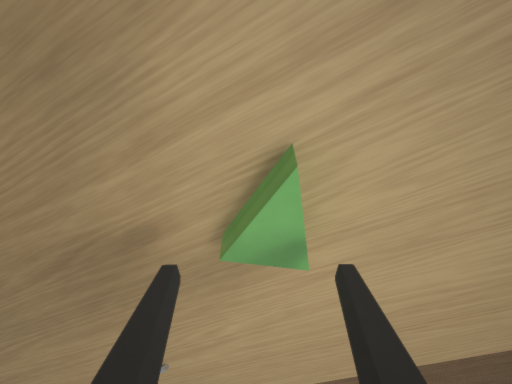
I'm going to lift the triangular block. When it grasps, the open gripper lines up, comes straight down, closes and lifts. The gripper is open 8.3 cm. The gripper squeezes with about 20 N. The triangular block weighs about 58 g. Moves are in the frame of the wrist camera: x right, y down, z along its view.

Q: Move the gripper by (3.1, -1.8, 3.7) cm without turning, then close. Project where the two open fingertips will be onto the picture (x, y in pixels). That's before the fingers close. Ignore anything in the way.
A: (241, 227) and (365, 226)

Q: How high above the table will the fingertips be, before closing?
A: 1.2 cm

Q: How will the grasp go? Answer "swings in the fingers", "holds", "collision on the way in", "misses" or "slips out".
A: collision on the way in

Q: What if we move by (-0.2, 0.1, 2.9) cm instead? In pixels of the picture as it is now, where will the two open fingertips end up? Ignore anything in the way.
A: (189, 258) and (319, 257)

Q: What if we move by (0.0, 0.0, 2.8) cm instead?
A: (191, 257) and (323, 257)
